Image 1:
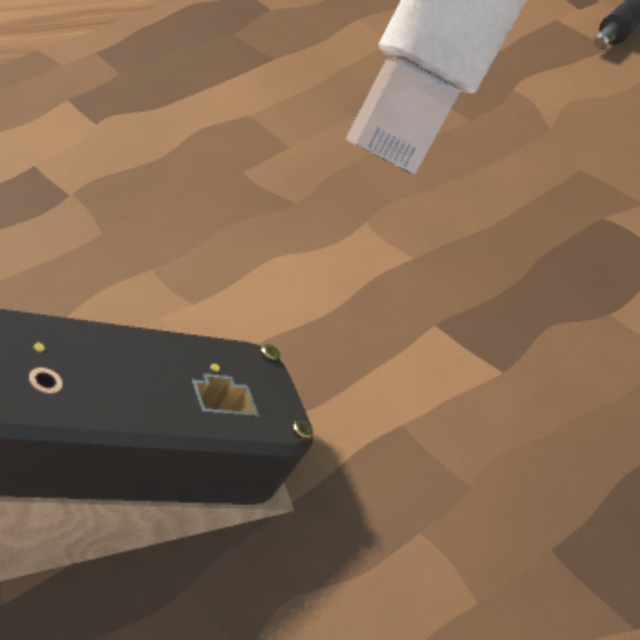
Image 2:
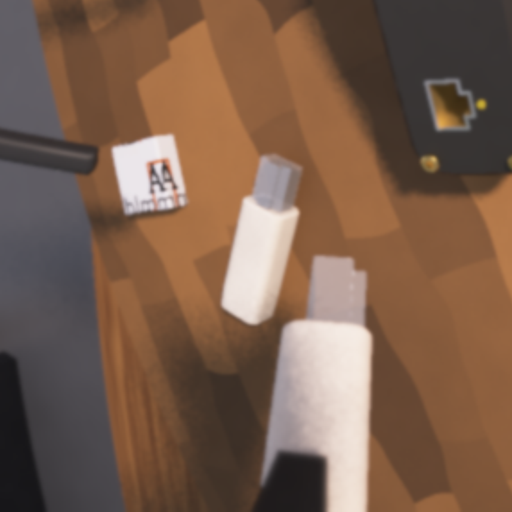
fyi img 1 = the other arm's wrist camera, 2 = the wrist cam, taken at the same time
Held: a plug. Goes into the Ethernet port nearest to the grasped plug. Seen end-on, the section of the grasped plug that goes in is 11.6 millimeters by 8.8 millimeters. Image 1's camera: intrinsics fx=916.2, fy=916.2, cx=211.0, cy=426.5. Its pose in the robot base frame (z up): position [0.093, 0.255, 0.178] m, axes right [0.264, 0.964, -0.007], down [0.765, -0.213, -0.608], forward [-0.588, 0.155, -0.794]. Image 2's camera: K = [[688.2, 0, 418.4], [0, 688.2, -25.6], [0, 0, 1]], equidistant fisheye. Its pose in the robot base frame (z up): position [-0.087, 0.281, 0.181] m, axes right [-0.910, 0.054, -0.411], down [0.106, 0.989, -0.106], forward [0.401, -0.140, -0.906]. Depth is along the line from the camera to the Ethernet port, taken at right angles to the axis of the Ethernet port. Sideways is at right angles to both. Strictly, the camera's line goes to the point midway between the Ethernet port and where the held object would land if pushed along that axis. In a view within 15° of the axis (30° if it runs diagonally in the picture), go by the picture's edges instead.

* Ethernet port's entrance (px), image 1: (225, 398)
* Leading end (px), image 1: (379, 157)
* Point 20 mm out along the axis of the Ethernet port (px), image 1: (268, 331)
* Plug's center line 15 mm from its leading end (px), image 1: (424, 71)
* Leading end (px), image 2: (333, 277)
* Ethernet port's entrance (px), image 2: (447, 105)
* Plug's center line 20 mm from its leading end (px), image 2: (325, 374)
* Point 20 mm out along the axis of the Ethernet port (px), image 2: (418, 150)
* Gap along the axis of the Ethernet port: 61 mm
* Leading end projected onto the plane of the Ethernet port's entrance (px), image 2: (447, 105)
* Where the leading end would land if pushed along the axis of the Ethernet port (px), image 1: (226, 398)
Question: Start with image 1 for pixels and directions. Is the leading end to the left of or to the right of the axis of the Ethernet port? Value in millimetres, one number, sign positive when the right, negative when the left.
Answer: 0
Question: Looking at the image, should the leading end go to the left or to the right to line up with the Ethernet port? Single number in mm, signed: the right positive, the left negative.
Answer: 0
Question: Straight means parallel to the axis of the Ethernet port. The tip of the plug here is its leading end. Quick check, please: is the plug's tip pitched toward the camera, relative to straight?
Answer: Yes
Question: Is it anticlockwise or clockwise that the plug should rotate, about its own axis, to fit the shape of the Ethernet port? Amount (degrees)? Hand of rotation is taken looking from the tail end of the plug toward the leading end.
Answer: 19.5 deg anticlockwise
